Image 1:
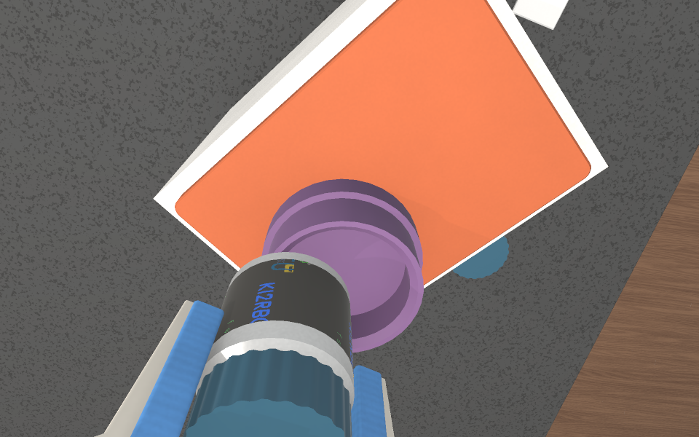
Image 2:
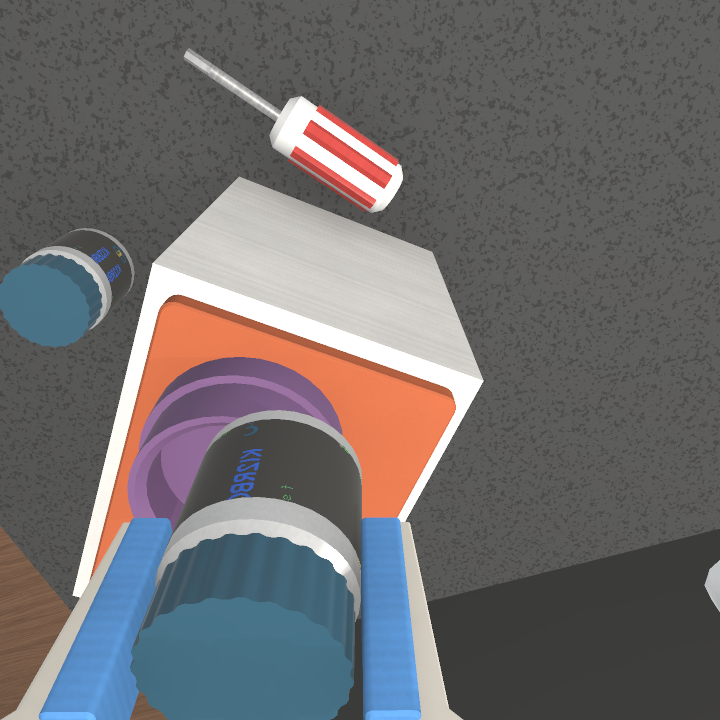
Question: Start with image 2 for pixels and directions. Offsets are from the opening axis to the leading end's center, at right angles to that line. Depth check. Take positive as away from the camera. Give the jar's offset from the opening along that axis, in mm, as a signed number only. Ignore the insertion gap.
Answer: -12
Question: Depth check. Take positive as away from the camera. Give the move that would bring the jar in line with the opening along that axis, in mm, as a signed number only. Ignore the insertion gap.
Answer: +12
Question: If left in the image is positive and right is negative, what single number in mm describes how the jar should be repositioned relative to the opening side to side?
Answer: +10 mm
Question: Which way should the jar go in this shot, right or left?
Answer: It should go left.
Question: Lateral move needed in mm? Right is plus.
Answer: -10 mm
